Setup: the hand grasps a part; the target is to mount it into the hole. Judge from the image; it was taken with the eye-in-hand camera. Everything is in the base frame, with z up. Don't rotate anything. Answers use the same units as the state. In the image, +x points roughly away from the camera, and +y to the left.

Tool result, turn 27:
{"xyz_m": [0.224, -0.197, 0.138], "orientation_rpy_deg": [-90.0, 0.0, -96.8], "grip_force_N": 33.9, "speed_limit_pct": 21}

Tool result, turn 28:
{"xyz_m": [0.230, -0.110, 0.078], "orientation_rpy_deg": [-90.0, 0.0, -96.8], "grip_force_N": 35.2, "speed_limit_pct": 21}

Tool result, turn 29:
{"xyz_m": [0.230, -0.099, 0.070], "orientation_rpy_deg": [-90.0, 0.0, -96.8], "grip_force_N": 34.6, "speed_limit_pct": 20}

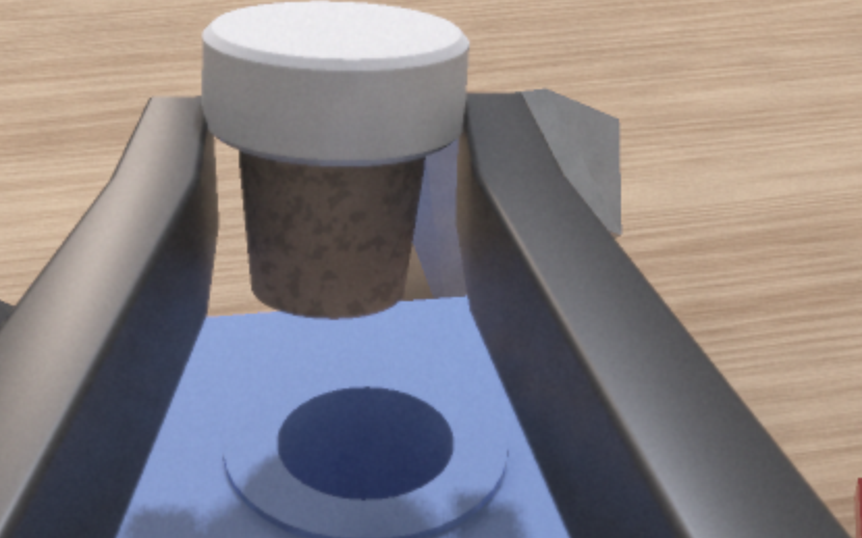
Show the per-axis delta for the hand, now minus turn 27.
[0.006, 0.098, -0.068]
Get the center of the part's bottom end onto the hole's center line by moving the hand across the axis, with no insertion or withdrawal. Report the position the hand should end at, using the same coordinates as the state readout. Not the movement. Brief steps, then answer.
Now at [0.230, -0.099, 0.070]
Move by [-0.004, -0.004, 0.000]
x: 0.230 - 0.004 = 0.226
y: -0.099 - 0.004 = -0.103
z: 0.070 + 0.000 = 0.070
Answer: [0.226, -0.103, 0.070]
